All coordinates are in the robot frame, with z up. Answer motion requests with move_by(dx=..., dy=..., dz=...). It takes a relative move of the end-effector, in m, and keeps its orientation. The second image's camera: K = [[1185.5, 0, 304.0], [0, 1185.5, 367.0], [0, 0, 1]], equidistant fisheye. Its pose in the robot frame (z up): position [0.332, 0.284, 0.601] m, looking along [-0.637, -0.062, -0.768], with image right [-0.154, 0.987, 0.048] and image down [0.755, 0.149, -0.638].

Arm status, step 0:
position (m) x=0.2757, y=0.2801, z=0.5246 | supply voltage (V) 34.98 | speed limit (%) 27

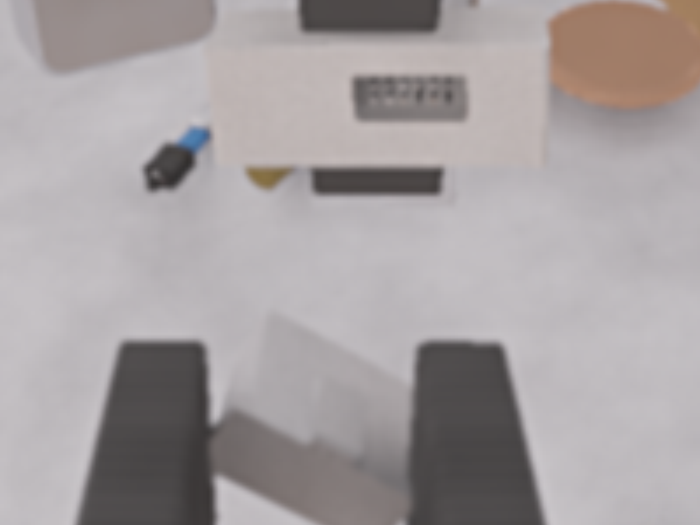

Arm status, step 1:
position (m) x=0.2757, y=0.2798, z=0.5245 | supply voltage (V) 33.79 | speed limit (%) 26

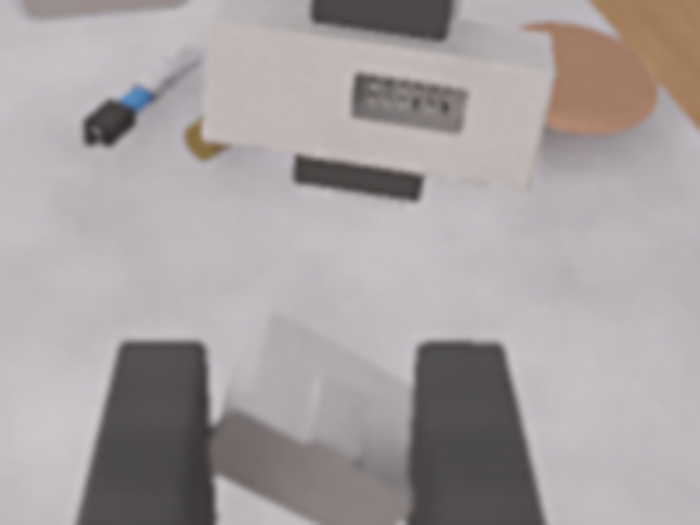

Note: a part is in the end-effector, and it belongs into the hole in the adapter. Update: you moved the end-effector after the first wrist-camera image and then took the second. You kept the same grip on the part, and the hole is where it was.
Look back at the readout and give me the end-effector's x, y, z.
x=0.2757, y=0.2798, z=0.5245
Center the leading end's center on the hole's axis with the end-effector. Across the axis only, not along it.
move_by(dx=0.0002, dy=0.0034, dz=-0.0010)
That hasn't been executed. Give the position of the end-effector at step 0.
x=0.2757, y=0.2801, z=0.5246
